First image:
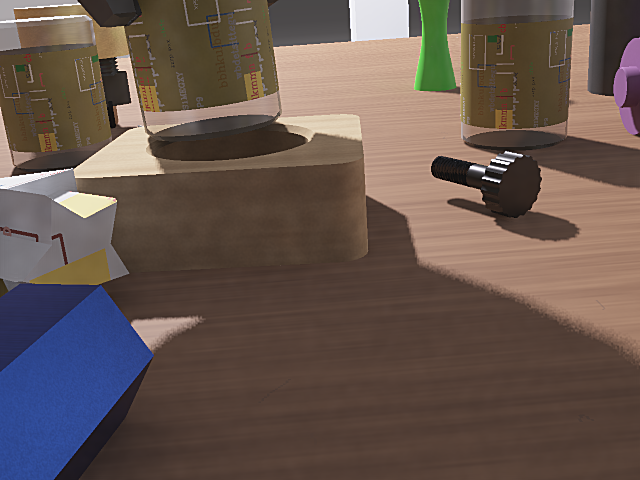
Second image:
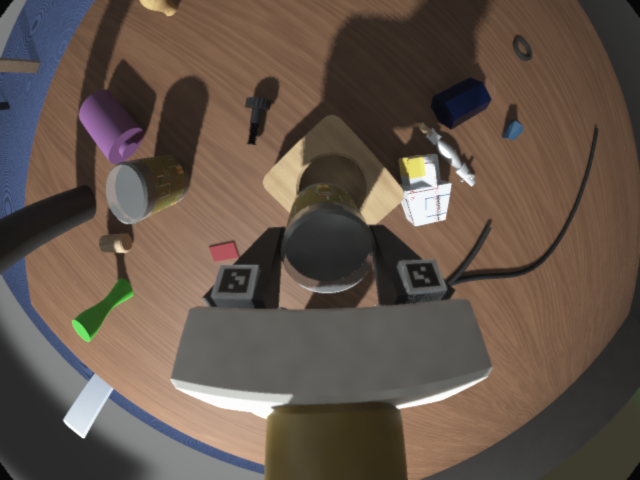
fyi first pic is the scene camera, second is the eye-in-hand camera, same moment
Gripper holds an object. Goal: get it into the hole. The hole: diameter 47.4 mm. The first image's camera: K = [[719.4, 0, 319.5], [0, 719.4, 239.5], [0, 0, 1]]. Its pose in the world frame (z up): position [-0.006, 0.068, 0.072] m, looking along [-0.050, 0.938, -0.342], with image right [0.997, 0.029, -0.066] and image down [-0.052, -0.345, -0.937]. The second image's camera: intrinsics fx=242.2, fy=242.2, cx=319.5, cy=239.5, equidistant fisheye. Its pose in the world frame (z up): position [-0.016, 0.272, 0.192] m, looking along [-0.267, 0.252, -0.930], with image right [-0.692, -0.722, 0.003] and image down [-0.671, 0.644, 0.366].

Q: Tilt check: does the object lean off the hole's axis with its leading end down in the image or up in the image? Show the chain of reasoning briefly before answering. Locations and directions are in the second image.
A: Leading end at (323, 213)
50 mm back along its center line: (327, 244)
If it were straight, that would be at (324, 239)
The difference has a component of 4.5 px down in the image
At about 1.83 px/mm, that's 4.5 / 1.83 = 2.5 mm
Its tail end leans asin(2.5 / 50) = 3° that way, so its leading end points up in the image
So: Up

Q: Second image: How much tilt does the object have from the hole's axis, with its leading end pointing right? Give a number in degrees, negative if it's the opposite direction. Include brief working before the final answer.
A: Leading end at (323, 213)
50 mm back along its center line: (327, 244)
If it were straight, that would be at (324, 239)
The difference has a component of 2.7 px right
At about 1.98 px/mm, that's 2.7 / 1.98 = 1.4 mm
Its tail end leans asin(1.4 / 50) = 2° that way, so its leading end points left
So: -2

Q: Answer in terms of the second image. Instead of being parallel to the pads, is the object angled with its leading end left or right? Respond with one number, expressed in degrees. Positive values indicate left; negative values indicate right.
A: 1

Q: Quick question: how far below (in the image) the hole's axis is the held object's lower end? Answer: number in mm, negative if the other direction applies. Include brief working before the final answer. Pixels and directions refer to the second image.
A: Leading end at (323, 213), hole at (333, 189)
Gap along the axis ≈ 1.3 mm
Pushed straight in, it lands at (323, 213)
Its miss has a component of 23.6 px down in the image
Scale that way ≈ 1.4 px/mm
Offset = 23.6 / 1.4 = 16.9 mm
So: 16.9

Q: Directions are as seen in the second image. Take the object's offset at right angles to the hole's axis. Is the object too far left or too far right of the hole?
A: left

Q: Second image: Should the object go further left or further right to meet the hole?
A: right

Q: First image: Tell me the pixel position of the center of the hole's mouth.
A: (231, 140)

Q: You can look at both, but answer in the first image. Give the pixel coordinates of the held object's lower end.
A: (215, 127)

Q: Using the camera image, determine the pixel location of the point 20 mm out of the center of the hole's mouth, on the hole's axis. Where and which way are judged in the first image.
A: (223, 74)

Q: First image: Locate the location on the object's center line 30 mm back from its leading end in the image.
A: (199, 32)

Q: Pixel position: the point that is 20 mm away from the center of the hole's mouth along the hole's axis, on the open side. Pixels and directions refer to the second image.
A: (335, 194)

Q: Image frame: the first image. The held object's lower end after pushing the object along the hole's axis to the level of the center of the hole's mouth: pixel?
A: (215, 130)
